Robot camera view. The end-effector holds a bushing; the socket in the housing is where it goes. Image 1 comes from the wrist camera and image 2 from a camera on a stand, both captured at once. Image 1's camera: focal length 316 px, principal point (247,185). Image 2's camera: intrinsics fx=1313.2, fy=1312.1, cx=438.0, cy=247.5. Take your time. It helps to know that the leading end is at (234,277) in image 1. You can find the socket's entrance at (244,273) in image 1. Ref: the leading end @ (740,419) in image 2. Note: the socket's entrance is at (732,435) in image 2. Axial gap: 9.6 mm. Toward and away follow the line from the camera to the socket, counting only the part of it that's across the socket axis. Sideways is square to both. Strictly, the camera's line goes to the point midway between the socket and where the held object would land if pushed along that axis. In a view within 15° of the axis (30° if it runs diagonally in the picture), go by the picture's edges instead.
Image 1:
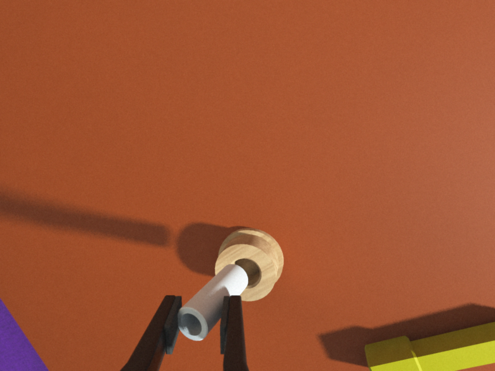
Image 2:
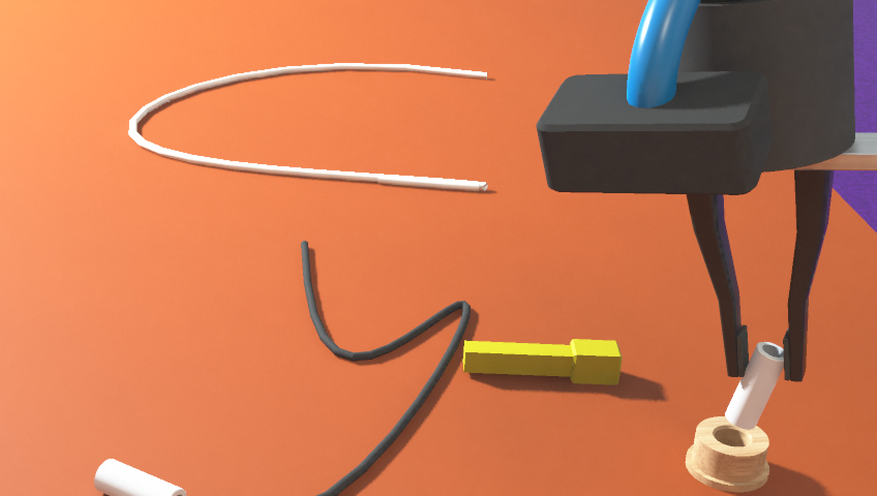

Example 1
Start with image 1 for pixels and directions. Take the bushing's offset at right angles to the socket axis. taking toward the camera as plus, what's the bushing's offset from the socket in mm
+1.9 mm

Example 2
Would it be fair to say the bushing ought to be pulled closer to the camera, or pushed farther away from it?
pushed

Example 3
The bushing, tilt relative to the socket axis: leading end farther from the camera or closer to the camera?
Closer

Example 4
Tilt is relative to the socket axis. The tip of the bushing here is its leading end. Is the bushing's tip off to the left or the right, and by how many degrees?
The right, 11°

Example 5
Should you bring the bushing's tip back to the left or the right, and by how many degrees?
The left, 11°
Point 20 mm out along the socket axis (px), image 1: (233,299)
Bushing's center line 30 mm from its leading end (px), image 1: (193,322)
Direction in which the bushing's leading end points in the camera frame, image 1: [0.40, -0.22, 0.89]
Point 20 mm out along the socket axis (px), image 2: (741,390)
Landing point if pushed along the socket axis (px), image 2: (736,441)
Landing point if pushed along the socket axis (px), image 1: (240,266)

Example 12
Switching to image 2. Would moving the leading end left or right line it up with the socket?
Left

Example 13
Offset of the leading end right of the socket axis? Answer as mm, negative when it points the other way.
1.8
